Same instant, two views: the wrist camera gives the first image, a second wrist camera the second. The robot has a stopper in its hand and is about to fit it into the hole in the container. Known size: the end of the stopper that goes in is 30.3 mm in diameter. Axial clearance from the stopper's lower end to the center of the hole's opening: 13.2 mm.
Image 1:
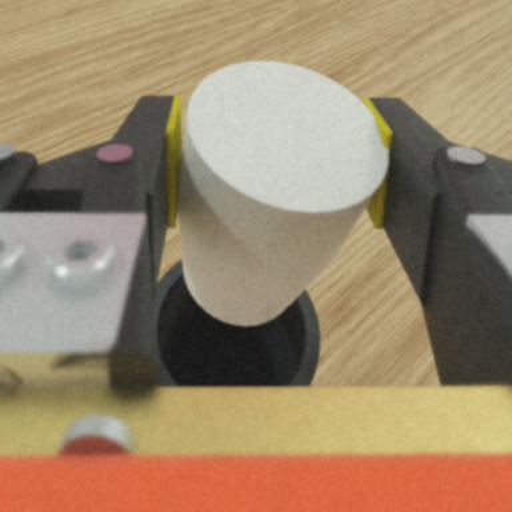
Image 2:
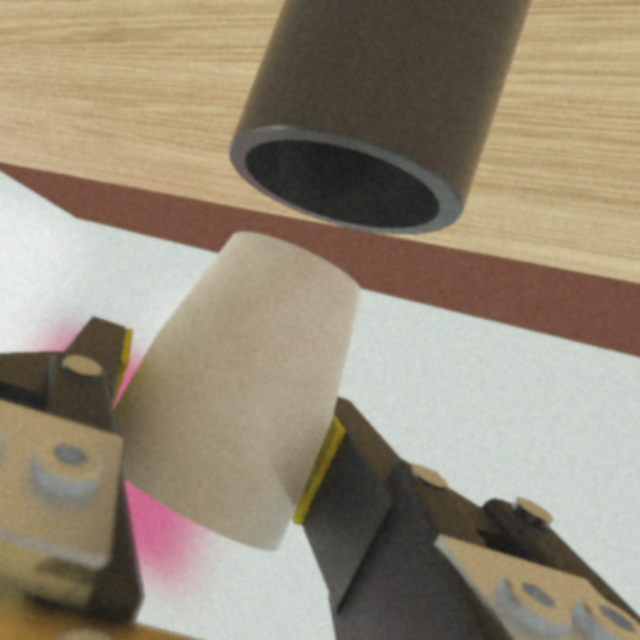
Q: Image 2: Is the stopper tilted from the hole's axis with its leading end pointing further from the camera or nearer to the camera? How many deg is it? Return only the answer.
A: 2° further

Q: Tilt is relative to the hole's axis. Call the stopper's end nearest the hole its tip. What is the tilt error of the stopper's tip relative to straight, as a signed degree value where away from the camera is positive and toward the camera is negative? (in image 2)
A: +2°

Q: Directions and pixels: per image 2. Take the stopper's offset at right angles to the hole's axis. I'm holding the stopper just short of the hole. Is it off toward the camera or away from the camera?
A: It's off away from the camera.
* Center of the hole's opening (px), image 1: (231, 324)
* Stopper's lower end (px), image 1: (240, 267)
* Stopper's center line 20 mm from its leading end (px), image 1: (261, 204)
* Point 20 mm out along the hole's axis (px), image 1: (239, 269)
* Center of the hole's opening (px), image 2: (336, 188)
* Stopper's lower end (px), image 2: (294, 266)
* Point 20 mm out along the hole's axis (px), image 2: (295, 306)
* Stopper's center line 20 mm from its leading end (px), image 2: (240, 376)
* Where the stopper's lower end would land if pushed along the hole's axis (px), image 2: (321, 193)
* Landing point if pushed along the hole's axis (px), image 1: (235, 302)
